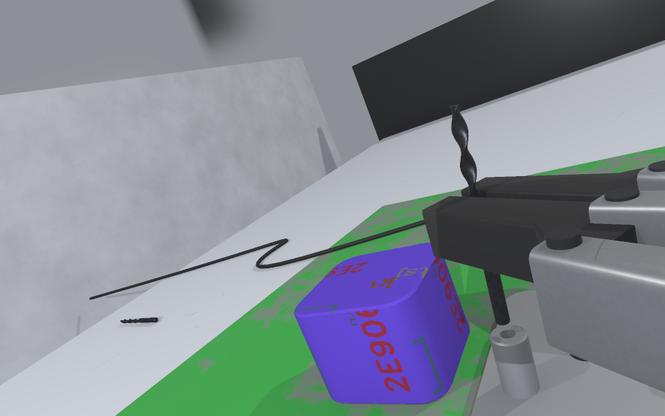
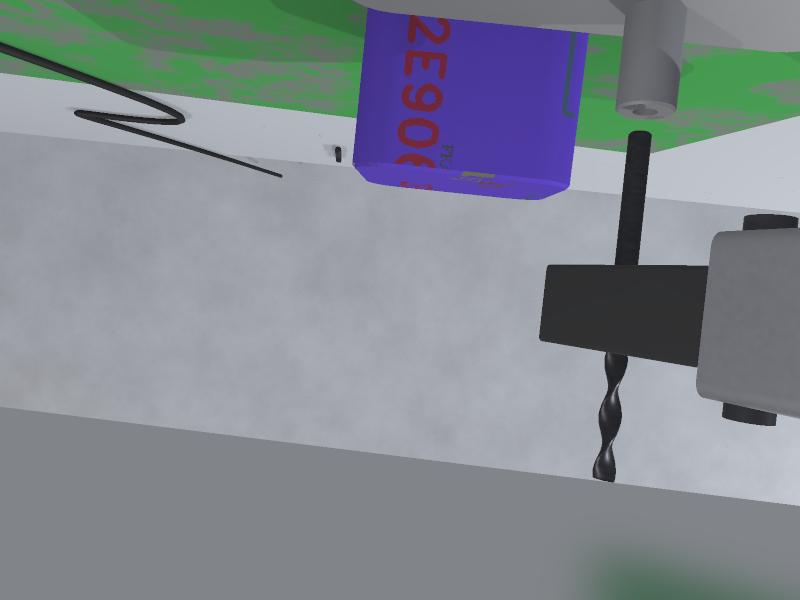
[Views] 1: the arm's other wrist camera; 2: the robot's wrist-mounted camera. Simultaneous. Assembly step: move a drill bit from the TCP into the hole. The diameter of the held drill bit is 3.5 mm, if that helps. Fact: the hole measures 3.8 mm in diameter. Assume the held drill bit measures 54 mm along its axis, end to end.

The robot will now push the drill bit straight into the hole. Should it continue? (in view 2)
Yes. It's lined up and straight, so push it straight in.
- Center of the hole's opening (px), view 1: [507, 333]
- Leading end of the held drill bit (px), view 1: [503, 322]
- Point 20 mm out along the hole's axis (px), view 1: [489, 261]
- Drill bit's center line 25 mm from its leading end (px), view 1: [482, 229]
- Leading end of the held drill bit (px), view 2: [640, 132]
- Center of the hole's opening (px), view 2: [645, 112]
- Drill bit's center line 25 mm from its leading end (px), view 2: [623, 291]
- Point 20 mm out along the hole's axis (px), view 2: [631, 240]
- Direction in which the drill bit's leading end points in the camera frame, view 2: [0.11, -0.99, 0.01]
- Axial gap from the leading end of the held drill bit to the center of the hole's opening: 3.2 mm
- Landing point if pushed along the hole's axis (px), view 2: [642, 112]
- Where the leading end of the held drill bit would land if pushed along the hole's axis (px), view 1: [505, 333]
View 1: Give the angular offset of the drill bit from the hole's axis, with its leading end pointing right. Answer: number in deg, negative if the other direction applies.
-1
